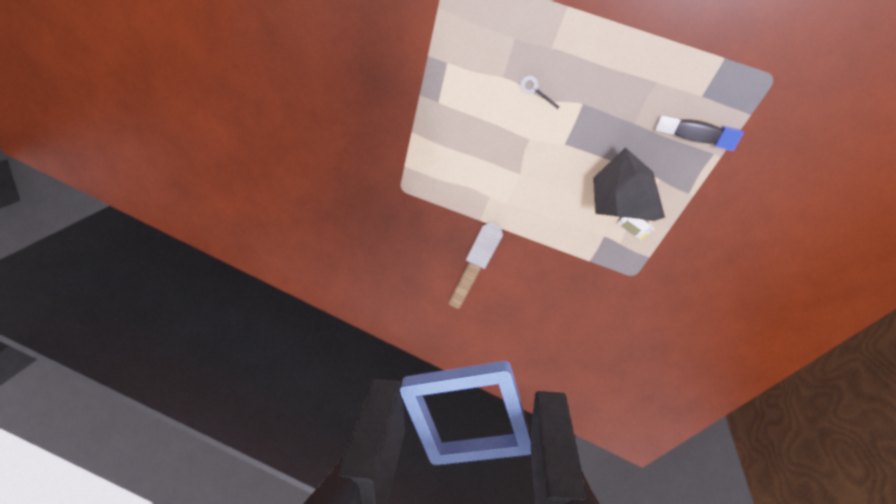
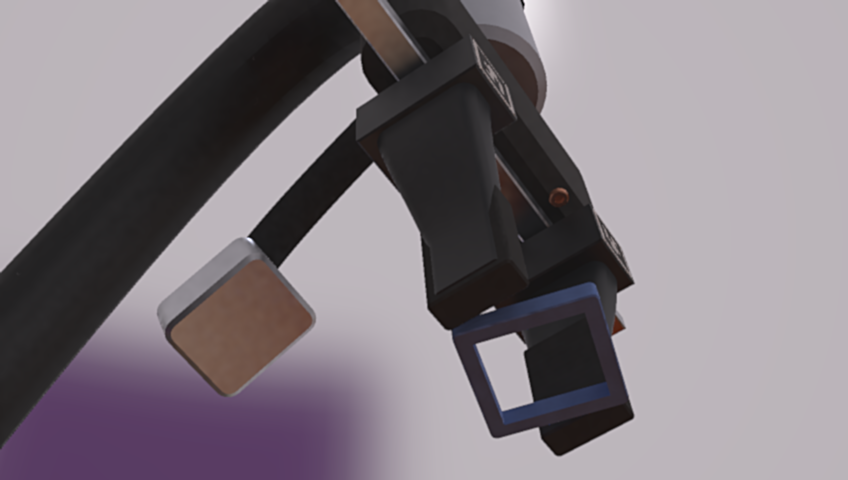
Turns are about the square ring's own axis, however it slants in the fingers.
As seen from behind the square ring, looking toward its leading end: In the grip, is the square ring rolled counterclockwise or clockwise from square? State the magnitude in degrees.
16° counterclockwise

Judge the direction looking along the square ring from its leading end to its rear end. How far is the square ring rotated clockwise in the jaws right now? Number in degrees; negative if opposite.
16
